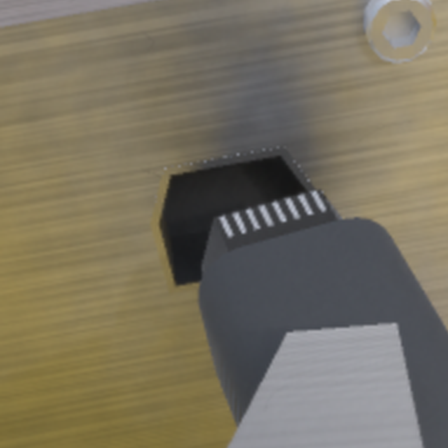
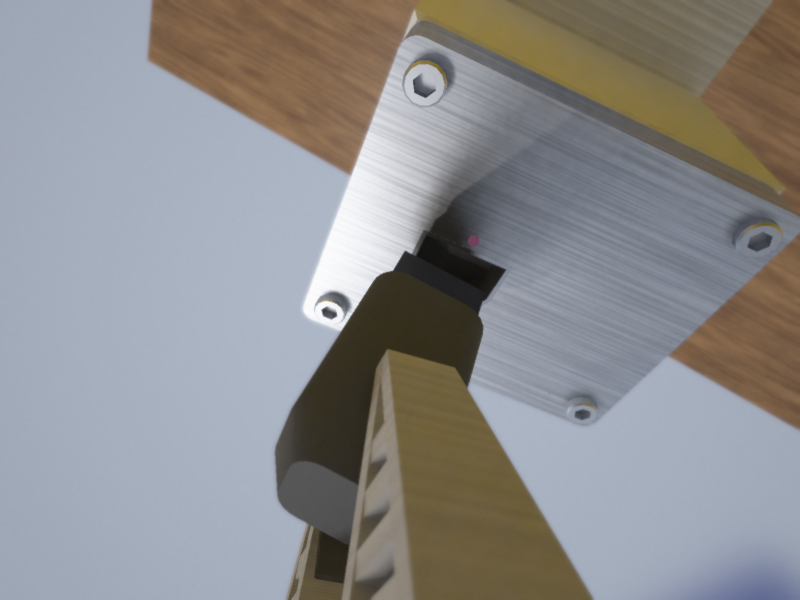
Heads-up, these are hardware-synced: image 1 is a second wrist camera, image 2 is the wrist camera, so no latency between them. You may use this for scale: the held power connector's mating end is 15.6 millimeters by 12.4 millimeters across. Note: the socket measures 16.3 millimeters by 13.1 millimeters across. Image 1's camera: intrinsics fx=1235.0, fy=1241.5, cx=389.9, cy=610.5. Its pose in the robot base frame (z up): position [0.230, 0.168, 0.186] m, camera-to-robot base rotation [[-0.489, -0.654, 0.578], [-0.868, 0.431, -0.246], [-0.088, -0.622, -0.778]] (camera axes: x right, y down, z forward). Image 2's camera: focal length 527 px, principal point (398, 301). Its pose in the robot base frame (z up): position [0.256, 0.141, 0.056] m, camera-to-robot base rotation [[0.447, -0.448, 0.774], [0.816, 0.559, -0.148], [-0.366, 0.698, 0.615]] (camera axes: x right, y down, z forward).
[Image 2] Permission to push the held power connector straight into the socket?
No. Tilt the held power connector's tail end 8.5° right and 2.9° away from the camera, pivoting on its tip. Move the held power connector 3.3 mm right and 0.8 mm away from the camera. Then guide it straight in.
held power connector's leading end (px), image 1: (276, 255)
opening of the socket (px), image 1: (237, 221)
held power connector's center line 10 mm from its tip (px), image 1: (304, 312)
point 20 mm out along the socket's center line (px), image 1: (257, 339)
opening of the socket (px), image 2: (451, 278)
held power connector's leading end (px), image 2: (430, 296)
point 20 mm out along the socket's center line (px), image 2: (442, 349)
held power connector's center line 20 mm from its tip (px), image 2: (398, 367)
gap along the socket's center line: 7.6 mm
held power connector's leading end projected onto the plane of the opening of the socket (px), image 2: (434, 272)
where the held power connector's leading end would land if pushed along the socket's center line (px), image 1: (268, 213)

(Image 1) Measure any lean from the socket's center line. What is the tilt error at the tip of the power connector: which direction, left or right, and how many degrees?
Left, 9.0°

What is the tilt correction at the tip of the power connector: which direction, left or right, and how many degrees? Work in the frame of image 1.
Right, 9.0°
